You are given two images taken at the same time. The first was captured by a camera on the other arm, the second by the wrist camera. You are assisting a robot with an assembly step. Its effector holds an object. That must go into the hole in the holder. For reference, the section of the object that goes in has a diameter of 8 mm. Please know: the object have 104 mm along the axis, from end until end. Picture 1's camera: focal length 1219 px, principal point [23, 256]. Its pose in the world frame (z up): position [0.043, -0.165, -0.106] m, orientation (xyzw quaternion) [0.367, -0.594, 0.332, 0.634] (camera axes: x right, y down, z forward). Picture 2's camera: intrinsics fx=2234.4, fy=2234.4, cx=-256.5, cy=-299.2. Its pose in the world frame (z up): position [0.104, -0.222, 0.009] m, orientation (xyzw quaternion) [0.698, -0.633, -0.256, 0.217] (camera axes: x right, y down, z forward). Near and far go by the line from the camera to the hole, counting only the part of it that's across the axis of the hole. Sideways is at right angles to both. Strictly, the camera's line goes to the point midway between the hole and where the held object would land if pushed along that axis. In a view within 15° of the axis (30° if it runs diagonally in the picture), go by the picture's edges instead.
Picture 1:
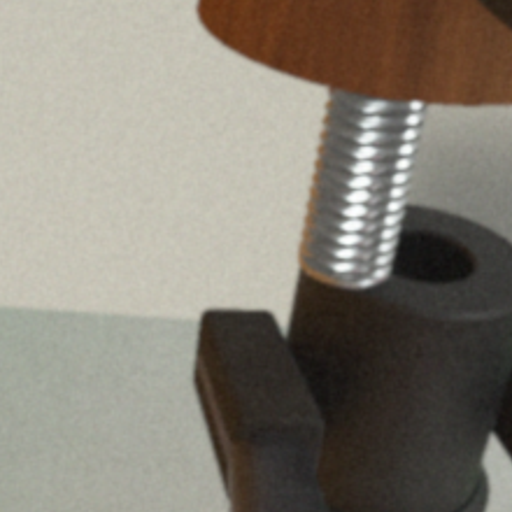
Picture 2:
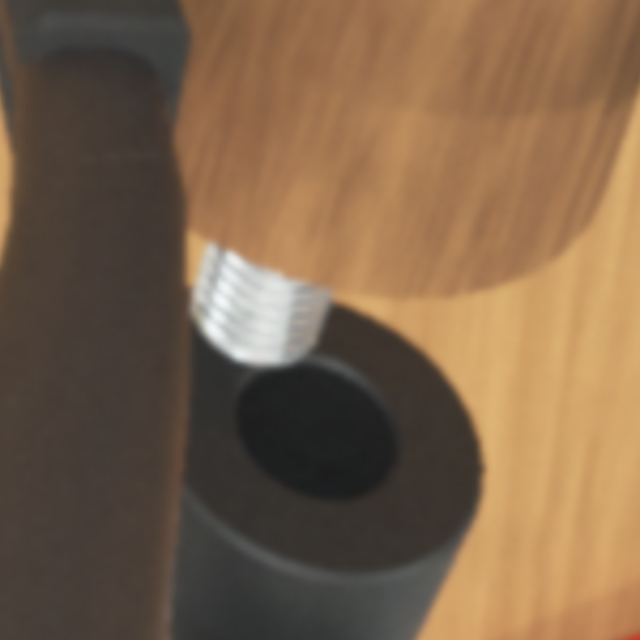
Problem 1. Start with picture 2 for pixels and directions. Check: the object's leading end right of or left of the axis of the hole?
Left
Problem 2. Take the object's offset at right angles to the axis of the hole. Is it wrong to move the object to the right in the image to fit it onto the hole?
No
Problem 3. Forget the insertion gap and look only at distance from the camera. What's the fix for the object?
Move it toward the camera.
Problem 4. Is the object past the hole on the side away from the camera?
Yes
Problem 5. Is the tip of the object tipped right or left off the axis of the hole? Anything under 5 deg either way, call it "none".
none
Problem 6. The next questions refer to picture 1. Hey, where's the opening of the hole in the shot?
[419, 253]
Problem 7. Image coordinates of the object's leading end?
[342, 265]
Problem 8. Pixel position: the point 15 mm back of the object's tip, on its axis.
[377, 102]
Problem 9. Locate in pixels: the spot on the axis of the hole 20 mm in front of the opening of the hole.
[474, 34]
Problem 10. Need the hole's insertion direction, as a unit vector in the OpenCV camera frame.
[-0.05, 0.86, 0.51]
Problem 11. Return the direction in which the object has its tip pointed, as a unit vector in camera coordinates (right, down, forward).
[-0.05, 0.86, 0.51]
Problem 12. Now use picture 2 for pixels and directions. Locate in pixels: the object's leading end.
[254, 313]
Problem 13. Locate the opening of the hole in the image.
[316, 425]
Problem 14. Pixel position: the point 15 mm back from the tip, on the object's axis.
[309, 150]
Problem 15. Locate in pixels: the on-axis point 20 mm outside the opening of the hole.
[402, 203]
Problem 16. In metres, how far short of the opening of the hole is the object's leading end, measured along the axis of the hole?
0.0001 m
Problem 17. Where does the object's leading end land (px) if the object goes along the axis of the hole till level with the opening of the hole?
[253, 315]
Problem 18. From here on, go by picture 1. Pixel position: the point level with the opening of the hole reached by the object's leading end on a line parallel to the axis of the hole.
[342, 266]
